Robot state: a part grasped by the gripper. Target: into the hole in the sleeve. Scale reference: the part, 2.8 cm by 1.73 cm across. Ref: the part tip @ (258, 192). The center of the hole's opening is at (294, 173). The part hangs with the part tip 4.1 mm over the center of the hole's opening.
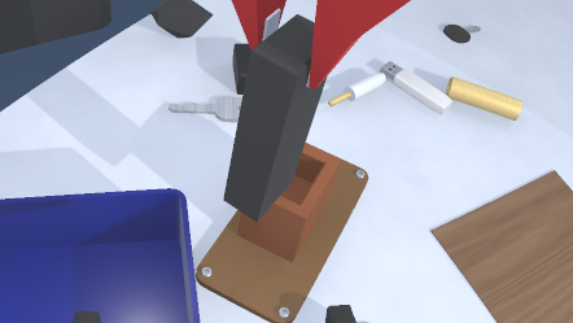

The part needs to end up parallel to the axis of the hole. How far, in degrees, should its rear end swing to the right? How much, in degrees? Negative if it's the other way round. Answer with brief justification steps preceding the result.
Tip at (258, 192)
50 mm back along its center line: (279, 111)
If it were straight, that would be at (272, 107)
The difference has a component of 7.3 px to the right
At about 2.74 px/mm, that's 7.3 / 2.74 = 2.7 mm
Its rear end leans asin(2.7 / 50) = 3° that way, so its tip points to the left
Answer: -3
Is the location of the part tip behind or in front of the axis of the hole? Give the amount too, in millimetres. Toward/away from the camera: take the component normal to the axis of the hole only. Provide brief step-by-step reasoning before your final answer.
Tip at (258, 192), hole at (294, 173)
Gap along the axis ≈ 4.1 mm
Pushed straight in, it lands at (257, 198)
Its miss has a component of 32.3 px toward the viewer
Scale that way ≈ 1.71 px/mm
Offset = 32.3 / 1.71 = 18.9 mm
Answer: 18.9 mm in front
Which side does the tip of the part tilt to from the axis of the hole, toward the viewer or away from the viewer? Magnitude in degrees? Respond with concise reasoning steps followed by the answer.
If it were straight, the part would be seen about 39° from end-on
It's seen about 37° from end-on
Its rear end leans 39 - 37 = 2° toward the viewer, so its tip points away from the viewer
Answer: 2 degrees away
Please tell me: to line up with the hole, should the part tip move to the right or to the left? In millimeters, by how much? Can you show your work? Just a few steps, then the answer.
Tip at (258, 192), hole at (294, 173)
Gap along the axis ≈ 4.1 mm
Pushed straight in, it lands at (257, 198)
Its miss has a component of 31.6 px to the left
Scale that way ≈ 2.23 px/mm
Offset = 31.6 / 2.23 = 14.2 mm
Answer: 14.2 mm right
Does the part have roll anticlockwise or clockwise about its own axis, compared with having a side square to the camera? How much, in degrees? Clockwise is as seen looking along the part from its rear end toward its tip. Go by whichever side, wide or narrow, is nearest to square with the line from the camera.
22 degrees clockwise
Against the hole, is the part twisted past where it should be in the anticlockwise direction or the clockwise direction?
clockwise
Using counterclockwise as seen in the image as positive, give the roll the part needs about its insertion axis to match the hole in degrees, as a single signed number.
7
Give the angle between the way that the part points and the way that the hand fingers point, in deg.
3
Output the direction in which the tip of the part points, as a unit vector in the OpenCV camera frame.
[-0.11, 0.57, 0.81]
